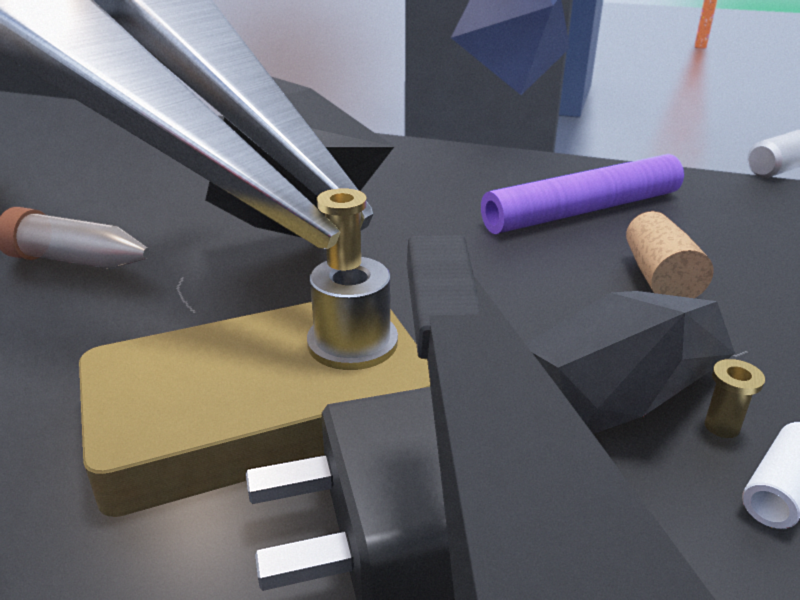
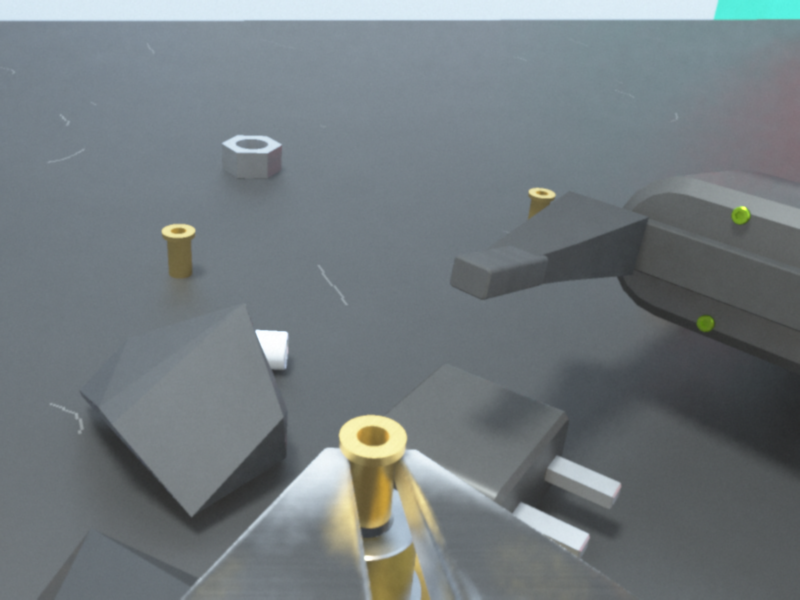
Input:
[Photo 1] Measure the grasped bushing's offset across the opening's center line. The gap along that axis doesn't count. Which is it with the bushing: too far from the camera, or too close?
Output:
Too far from the camera, 1 mm.

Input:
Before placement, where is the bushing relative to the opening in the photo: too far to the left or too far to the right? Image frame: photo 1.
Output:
It's too far to the left.

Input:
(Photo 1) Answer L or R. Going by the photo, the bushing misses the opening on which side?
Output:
L
